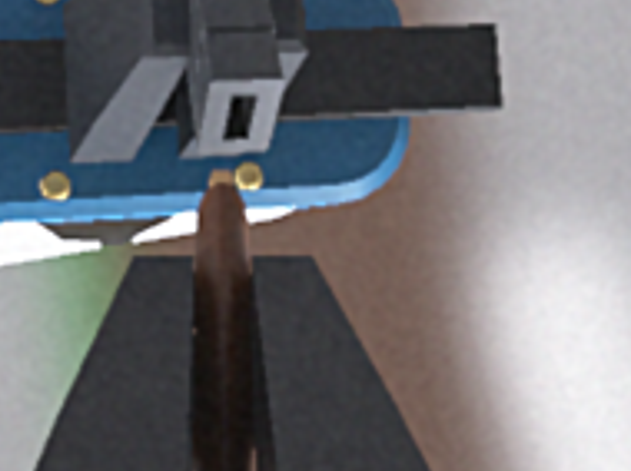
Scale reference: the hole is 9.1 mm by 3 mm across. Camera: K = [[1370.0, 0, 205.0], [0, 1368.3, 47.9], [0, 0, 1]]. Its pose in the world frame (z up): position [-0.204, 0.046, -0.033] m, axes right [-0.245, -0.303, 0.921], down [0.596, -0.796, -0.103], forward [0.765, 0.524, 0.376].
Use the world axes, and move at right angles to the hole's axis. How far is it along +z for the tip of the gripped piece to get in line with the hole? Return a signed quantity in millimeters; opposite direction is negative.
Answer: 5
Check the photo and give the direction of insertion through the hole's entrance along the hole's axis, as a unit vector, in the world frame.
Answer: [0.00, 0.98, 0.19]
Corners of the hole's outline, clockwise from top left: (231, 94), (258, 93), (248, 139), (222, 140)
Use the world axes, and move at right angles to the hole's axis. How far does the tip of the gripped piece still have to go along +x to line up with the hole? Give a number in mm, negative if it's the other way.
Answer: 4
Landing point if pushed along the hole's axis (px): (207, 96)
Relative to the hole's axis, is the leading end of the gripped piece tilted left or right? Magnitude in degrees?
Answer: Right, 6.1 degrees
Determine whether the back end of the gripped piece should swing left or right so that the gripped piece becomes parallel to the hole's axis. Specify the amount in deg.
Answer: Right, 6.1 degrees
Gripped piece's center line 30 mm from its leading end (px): (223, 462)
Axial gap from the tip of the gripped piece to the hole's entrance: 12 mm
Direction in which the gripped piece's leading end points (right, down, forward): [0.00, -0.73, 0.69]
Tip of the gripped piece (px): (221, 189)
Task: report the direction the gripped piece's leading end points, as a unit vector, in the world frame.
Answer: [0.09, 0.94, 0.33]
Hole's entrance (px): (239, 117)
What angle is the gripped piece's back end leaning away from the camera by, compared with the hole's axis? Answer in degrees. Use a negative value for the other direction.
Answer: -8.0
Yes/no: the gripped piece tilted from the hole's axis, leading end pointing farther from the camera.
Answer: Yes
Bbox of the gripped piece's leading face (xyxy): [212, 170, 230, 208]
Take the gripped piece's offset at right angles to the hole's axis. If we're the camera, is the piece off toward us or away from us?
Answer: toward us
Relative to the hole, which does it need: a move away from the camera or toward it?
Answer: away
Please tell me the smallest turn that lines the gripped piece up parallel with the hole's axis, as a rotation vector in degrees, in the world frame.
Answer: [-8, -1, 5]
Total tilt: 10.0 degrees
